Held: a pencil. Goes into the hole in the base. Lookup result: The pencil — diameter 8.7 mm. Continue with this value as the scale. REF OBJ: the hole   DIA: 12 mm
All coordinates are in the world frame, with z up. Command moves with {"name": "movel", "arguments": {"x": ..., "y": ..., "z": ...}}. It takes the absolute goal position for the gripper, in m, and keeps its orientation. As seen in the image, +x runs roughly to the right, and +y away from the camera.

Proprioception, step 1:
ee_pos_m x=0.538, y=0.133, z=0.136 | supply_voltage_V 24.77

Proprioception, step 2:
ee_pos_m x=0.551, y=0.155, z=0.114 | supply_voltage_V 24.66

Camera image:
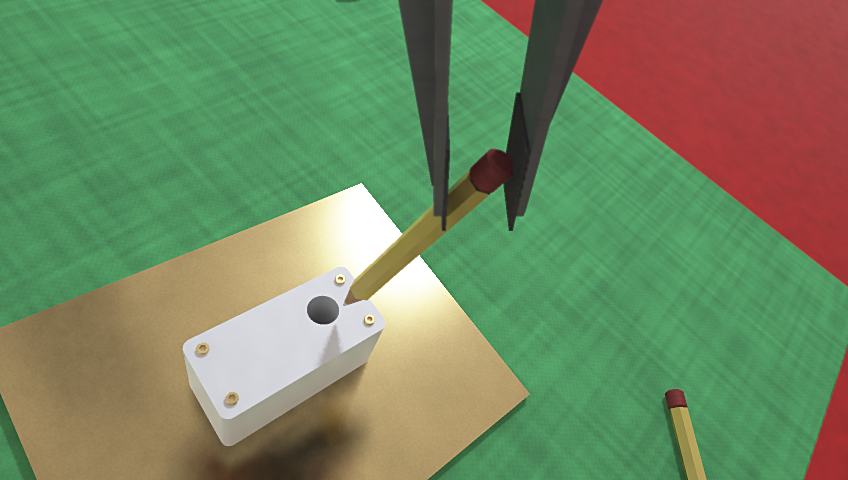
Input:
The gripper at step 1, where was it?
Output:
x=0.538, y=0.133, z=0.136

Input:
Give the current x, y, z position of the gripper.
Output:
x=0.551, y=0.155, z=0.114

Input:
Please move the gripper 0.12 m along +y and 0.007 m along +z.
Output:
{"name": "movel", "arguments": {"x": 0.551, "y": 0.275, "z": 0.121}}
